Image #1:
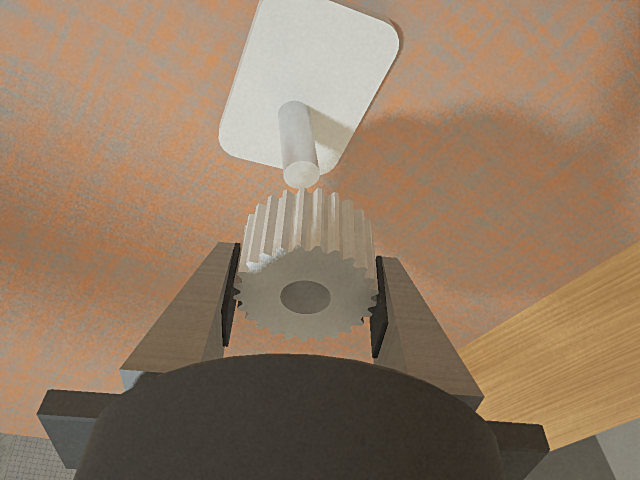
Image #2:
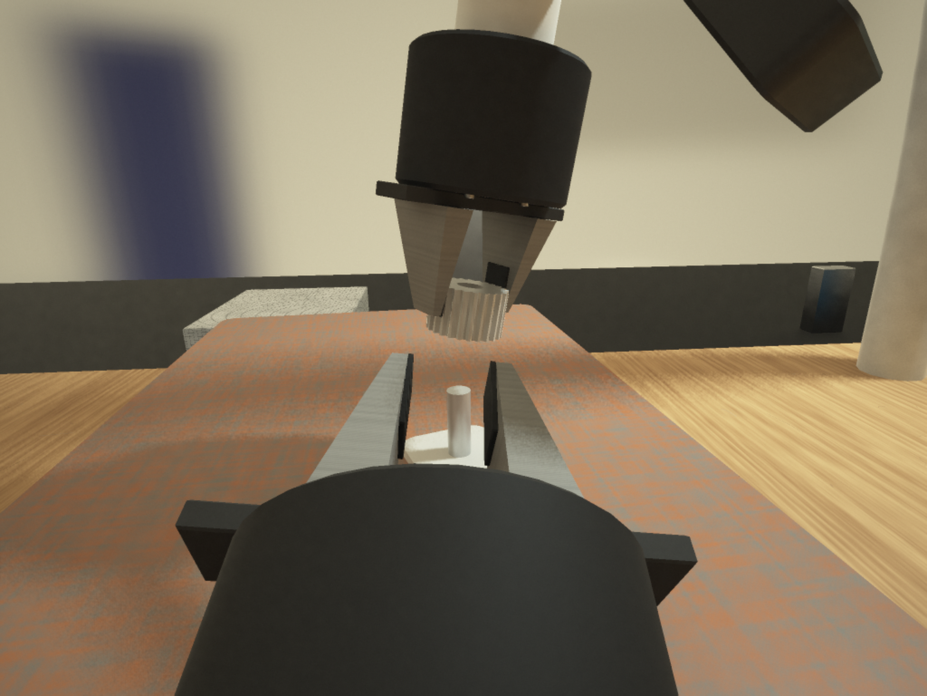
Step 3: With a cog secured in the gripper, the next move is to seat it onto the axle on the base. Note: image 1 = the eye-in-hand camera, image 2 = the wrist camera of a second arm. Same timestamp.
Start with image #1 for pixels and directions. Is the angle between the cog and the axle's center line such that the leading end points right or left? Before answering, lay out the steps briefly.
Leading end at x=308, y=239
20 mm back along its center line: x=306, y=290
If it were straight, that would be at x=315, y=294
The difference has a component of 9.1 px left
At about 3.78 px/mm, that's 9.1 / 3.78 = 2.4 mm
Its back end leans asin(2.4 / 20) = 7° that way, so its leading end points right
So: Right
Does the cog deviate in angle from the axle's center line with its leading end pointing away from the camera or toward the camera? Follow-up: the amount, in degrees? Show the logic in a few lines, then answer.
Leading end at x=308, y=239
20 mm back along its center line: x=306, y=290
If it were straight, that would be at x=315, y=294
The difference has a component of 4.7 px toward the camera
At about 2.22 px/mm, that's 4.7 / 2.22 = 2.1 mm
Its back end leans asin(2.1 / 20) = 6° that way, so its leading end points away from the camera
So: Away, 6°
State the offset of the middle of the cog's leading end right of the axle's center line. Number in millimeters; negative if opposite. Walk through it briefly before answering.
Leading end at x=308, y=239, axle at x=301, y=175
Gap along the axis ≈ 32.6 mm
Pushed straight on, it lands at x=299, y=167
Its miss has a component of 1.2 px left
Scale that way ≈ 2.96 px/mm
Offset = 1.2 / 2.96 = 0.4 mm
So: -0.4
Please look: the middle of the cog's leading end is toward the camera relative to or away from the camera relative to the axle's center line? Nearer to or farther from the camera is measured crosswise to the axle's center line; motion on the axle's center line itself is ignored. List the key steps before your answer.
Image #1: leading end at x=308, y=239, axle at x=301, y=175
Image #2: leading end at x=463, y=330, axle at x=458, y=390
Let g be the gap along the axis, d the offset away from image #1's camera, and s the offset to the right in image #1
s ≈ -0.4 mm
In image #1 it looks 18.6 mm out along the axis: 0.66 g + 0.75 d = 18.6
In image #2 it looks 29.3 mm out along the axis: 0.92 g + 0.25 d - 0.29 s = 29.3
Solving: g = 32.8 mm, d = -4.1 mm
So: Toward
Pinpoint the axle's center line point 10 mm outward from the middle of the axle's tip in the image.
x=304, y=195
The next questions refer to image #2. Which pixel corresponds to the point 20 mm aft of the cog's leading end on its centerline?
x=469, y=290
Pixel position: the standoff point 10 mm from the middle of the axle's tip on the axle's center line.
x=458, y=372
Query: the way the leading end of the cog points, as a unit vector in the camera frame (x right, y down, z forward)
[-0.15, 0.95, 0.28]
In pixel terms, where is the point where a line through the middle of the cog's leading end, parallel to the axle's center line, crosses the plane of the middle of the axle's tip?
x=464, y=391
